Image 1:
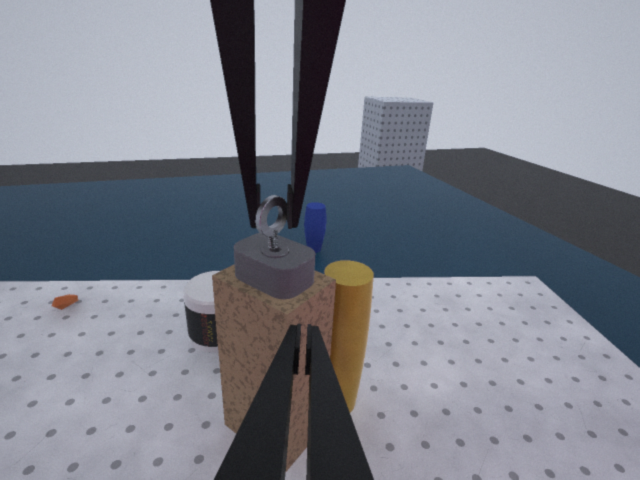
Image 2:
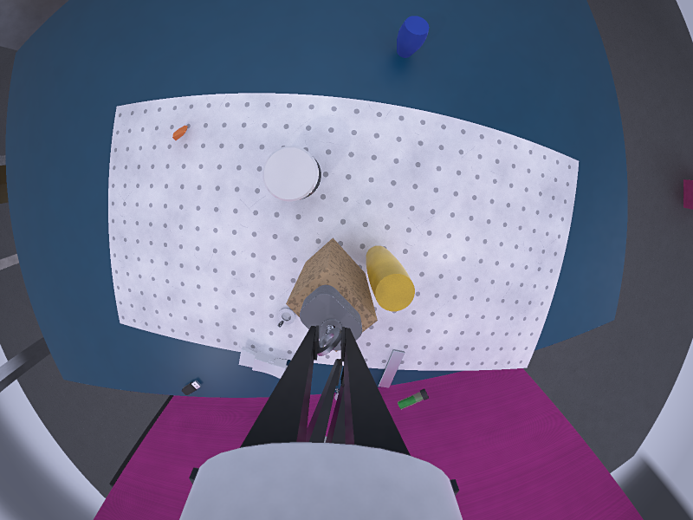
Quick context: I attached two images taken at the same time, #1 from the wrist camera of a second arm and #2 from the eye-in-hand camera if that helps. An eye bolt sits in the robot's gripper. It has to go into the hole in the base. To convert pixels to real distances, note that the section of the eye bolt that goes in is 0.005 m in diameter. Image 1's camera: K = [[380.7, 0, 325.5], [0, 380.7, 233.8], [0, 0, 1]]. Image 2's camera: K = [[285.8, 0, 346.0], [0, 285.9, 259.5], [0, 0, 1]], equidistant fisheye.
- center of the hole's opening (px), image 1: (275, 249)
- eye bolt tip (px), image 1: (273, 246)
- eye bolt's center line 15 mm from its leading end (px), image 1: (272, 221)
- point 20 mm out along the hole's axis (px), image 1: (275, 215)
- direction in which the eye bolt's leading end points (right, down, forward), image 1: [-0.05, 0.89, 0.45]
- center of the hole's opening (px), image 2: (331, 328)
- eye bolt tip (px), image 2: (329, 327)
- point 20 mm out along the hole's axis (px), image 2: (330, 343)
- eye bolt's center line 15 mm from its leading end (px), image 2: (328, 339)
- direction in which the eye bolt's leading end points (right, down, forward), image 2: [0.00, -0.27, 0.96]
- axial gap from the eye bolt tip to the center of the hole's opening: 0.10 cm
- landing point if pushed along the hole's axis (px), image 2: (330, 327)
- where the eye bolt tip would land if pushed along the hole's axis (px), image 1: (273, 248)
